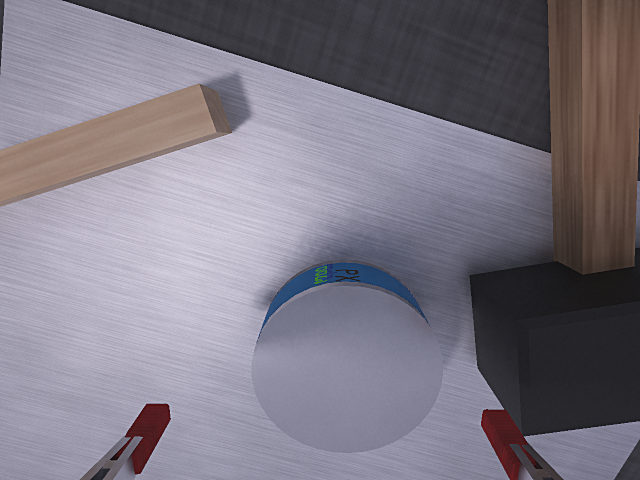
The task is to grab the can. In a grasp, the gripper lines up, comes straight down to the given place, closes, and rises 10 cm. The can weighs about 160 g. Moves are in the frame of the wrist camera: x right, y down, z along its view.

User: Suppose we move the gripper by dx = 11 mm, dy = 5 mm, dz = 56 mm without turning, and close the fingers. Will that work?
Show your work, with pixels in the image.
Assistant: Open fingertips: [236, 370] and [453, 374]
Their height above the table: 16 mm
Way in: clear.
The fingers overlap it by 19 mm from their tips.
Width at the pads: 82 mm
Once gripped, the pads press on it about 10° from head-on.
Weight: about 160 g
Center of mass: [344, 353], 12 mm horizontally from the middle of where it's gripped
The pads can hold that.
Answer: Yes
